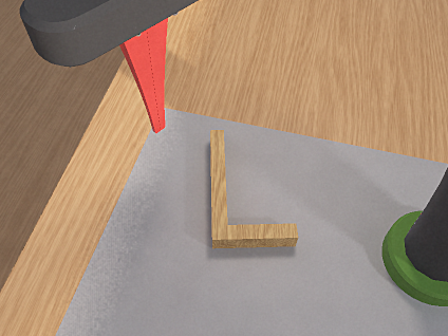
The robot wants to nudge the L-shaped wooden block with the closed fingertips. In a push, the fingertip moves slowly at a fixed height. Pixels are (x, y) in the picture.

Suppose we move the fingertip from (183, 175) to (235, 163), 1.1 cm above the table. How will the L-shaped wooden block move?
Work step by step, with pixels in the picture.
In the picture, it goes mostly right.
The center of mass is at (232, 201).
The push's line passes above the center of mass.
Pushing right, above the center of mass, turns it clockwise.
Answer: It slides, and turns clockwise by about 20° (seen from above).
